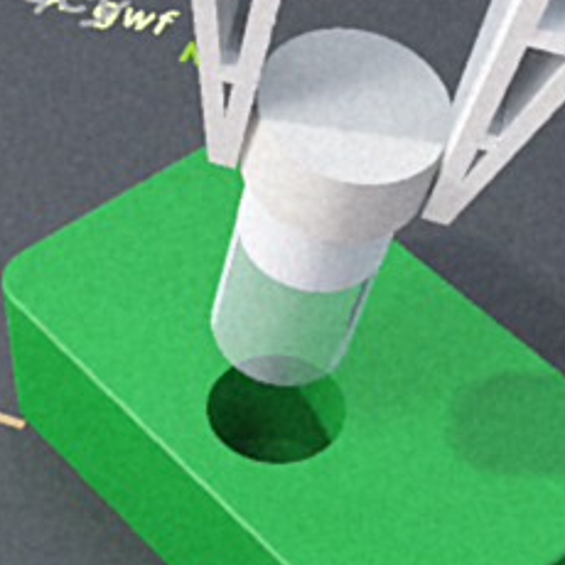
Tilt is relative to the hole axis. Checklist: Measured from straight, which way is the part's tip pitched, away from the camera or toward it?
The tip is pitched 7.4° away from the camera.

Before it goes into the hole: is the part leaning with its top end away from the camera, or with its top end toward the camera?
toward

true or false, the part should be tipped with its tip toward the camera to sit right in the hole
true

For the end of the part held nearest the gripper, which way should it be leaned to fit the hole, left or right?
left

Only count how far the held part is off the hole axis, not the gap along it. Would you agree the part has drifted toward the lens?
Yes
